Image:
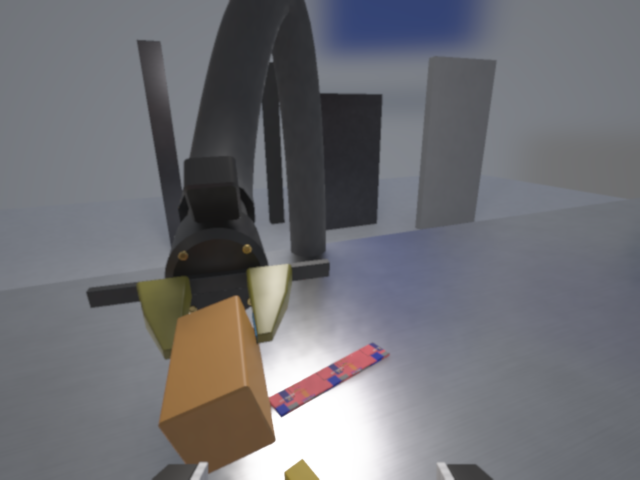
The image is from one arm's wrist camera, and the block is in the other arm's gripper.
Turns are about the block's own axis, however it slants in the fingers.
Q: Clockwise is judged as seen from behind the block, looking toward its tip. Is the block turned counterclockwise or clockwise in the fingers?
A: clockwise

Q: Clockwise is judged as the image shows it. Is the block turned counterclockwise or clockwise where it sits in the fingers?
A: counterclockwise

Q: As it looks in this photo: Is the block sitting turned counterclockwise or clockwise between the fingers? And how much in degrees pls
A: counterclockwise, 16°
